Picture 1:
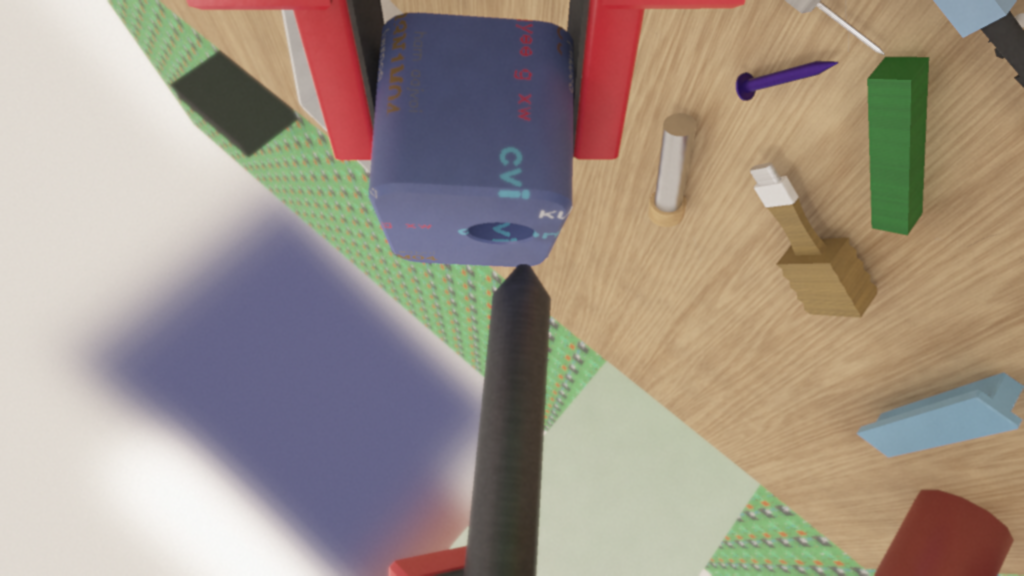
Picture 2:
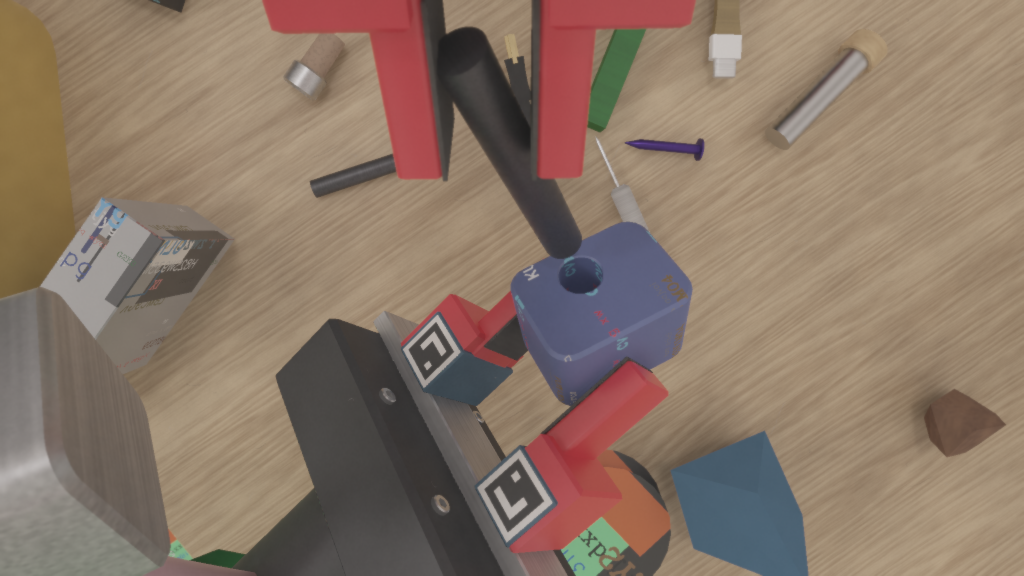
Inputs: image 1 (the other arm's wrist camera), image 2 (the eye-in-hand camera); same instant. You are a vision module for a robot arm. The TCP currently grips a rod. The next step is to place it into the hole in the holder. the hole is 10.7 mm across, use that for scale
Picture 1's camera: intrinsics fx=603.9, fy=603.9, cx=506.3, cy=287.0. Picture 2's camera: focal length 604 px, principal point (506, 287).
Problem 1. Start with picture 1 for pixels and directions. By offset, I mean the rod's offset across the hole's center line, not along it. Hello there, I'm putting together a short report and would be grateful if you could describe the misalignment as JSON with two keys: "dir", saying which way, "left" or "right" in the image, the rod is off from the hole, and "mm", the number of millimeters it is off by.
{"dir": "right", "mm": 4}
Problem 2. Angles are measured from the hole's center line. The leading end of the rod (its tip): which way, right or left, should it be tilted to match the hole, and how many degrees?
Left, 3°
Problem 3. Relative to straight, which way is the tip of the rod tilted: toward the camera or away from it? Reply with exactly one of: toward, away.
away
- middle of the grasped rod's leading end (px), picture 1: (524, 267)
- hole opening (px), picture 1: (501, 234)
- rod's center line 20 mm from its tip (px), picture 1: (514, 391)
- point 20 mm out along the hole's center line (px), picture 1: (496, 360)
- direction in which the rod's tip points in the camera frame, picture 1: [0.08, -0.89, 0.45]
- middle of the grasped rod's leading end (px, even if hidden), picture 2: (568, 251)
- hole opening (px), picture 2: (580, 274)
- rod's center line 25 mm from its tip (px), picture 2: (538, 197)
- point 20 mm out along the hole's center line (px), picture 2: (576, 220)
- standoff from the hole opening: 6 mm
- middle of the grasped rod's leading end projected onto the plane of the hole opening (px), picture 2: (570, 265)
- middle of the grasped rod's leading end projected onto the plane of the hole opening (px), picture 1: (524, 233)
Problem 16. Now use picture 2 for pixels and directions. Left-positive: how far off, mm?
2 mm
